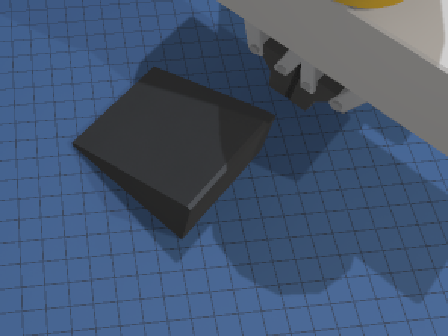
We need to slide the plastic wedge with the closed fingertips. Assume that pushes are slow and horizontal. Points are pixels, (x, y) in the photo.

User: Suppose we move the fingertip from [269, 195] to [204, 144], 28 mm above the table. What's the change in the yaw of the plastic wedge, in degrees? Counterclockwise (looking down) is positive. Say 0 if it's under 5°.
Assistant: 0
